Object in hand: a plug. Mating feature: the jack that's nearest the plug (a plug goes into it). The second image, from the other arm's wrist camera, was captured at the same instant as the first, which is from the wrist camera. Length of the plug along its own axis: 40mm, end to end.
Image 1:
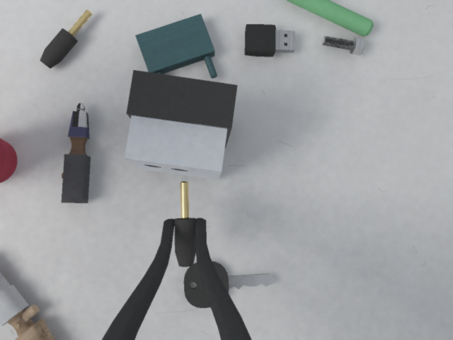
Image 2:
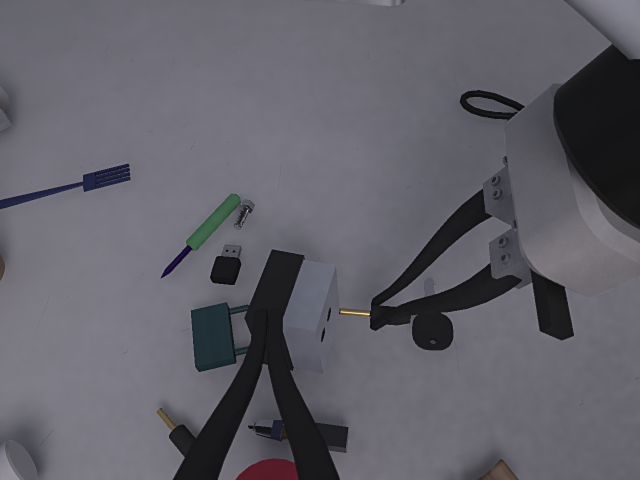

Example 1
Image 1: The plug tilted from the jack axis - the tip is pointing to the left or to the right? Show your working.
Tip at [184, 181]
30 mm back along its center line: [185, 243]
If it were straight, that would be at [175, 243]
The difference has a component of 10.1 px to the right
At about 2.09 px/mm, that's 10.1 / 2.09 = 4.8 mm
Its tail end leans asin(4.8 / 30) = 9° that way, so its tip points to the left
=> Left
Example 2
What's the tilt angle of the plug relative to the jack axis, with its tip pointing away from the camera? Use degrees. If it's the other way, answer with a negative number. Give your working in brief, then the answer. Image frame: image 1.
If it were straight, the plug would be seen about 87° from end-on
It's seen about 89° from end-on
Its tail end leans 89 - 87 = 2° further from the camera, so its tip points nearer to the camera
=> -2
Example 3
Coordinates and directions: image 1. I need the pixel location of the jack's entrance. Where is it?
[179, 169]
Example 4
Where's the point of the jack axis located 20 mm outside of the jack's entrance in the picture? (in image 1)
[173, 210]
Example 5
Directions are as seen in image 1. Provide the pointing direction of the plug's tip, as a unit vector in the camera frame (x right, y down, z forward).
[-0.02, -1.00, 0.04]
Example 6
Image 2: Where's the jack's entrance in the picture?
[329, 314]
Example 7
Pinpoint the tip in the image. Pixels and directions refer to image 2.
[339, 311]
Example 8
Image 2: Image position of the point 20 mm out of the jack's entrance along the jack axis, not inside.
[363, 321]
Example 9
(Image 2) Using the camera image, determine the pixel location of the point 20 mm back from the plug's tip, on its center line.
[374, 314]
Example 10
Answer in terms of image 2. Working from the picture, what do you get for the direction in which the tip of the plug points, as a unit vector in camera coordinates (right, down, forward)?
[-0.99, -0.07, 0.08]
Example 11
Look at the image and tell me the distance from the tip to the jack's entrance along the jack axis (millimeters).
5.3
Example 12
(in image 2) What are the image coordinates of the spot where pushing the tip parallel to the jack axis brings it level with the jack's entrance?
[330, 309]
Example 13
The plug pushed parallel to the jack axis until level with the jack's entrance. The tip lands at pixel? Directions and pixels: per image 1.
[185, 170]
